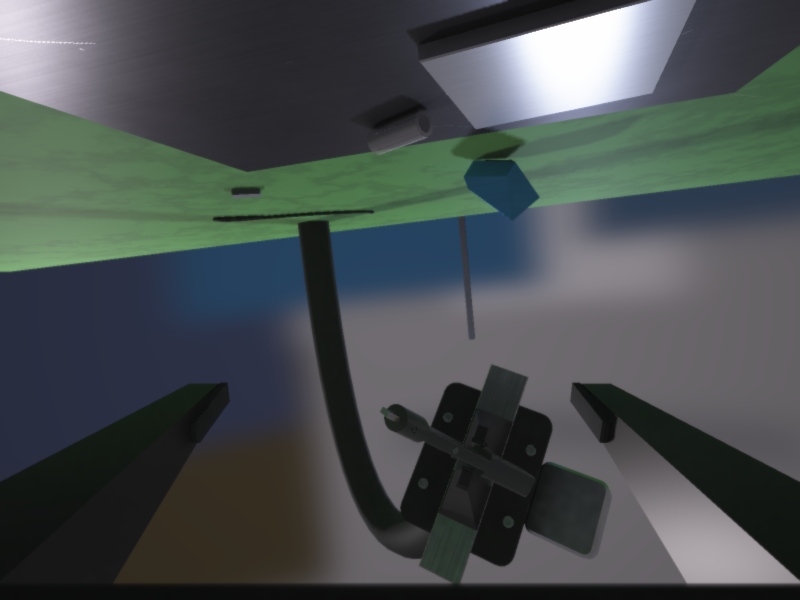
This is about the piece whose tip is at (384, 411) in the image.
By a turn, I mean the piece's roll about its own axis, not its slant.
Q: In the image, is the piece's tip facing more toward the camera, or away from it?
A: Toward

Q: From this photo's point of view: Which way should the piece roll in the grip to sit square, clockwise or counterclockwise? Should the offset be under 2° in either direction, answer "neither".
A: Counterclockwise

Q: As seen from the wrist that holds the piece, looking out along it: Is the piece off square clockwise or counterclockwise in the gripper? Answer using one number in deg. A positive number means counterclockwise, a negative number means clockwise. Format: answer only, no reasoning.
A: 13
